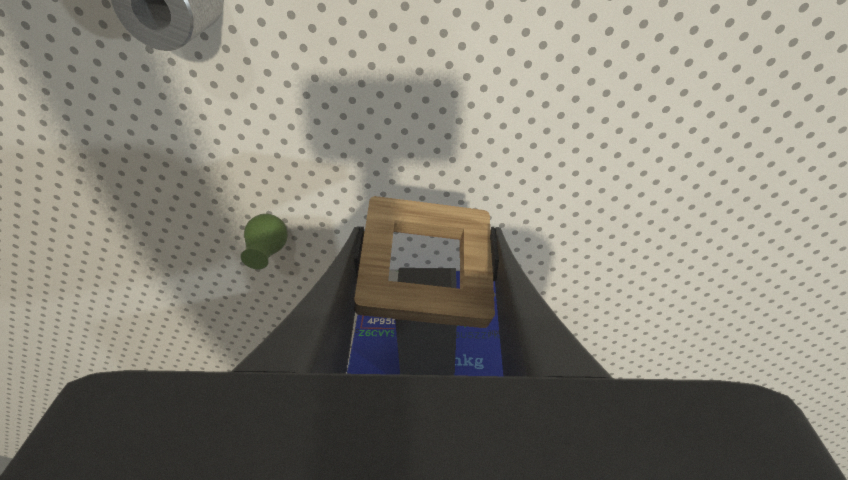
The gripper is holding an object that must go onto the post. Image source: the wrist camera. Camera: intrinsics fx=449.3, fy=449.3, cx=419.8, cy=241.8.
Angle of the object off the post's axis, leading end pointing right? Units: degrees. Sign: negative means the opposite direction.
-9
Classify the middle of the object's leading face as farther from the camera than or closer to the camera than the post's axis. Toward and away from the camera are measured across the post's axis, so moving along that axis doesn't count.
closer
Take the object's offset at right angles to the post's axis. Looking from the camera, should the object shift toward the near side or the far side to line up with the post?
Far side
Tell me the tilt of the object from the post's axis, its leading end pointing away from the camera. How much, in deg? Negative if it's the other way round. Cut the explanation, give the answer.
14
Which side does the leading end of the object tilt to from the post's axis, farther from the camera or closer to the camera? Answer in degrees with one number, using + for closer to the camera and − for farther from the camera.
-14
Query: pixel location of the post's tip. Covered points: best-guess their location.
(426, 285)
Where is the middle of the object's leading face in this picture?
(425, 264)
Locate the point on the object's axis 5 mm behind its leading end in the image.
(427, 256)
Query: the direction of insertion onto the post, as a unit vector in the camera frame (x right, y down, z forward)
[0.02, 0.76, 0.65]
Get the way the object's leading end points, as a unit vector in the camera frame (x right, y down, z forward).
[-0.14, 0.57, 0.81]
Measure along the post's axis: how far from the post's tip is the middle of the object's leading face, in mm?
18.0 mm
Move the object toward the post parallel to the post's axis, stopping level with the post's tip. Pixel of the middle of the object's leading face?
(425, 301)
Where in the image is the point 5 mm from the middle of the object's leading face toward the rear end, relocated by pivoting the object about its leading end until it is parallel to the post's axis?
(424, 253)
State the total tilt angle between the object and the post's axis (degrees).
17°
